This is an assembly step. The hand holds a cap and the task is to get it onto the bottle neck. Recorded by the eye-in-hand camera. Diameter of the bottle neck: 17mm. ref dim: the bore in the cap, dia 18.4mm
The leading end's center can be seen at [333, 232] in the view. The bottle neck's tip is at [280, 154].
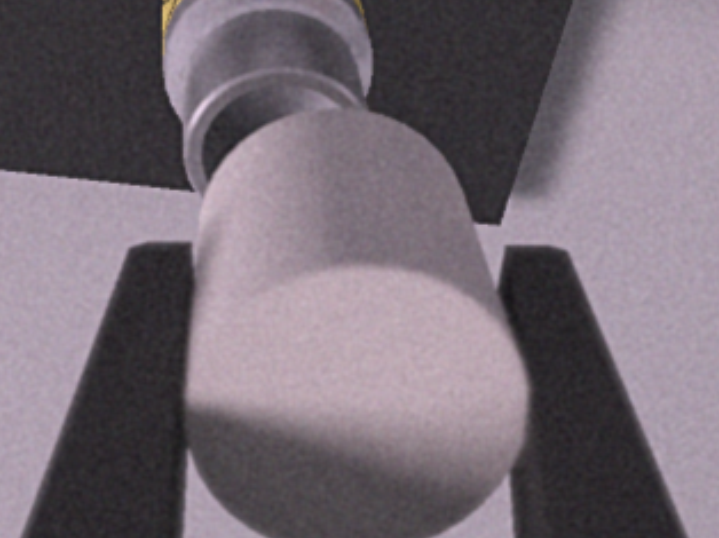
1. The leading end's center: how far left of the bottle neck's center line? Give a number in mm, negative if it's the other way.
-3.5
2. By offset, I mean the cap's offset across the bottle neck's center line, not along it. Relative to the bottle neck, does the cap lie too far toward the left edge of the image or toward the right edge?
It lies too far toward the right edge.
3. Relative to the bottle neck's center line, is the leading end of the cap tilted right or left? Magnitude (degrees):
Right, 1°
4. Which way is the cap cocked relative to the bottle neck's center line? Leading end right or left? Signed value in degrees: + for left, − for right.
-1
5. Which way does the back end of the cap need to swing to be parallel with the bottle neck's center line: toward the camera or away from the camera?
Away
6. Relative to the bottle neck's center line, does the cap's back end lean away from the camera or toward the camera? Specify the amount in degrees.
Toward, 9°
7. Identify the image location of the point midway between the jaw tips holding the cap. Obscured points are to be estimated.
[348, 267]
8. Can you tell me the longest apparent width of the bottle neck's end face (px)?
192 px
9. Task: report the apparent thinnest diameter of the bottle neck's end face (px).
162 px
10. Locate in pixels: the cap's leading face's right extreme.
[466, 213]
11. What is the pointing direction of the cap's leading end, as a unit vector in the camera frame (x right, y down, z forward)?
[-0.08, -0.43, 0.90]
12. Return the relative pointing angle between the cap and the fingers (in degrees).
26°
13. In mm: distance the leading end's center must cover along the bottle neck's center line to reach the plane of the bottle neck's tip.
13.6 mm
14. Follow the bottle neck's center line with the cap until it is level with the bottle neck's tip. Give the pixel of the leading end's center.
[318, 144]
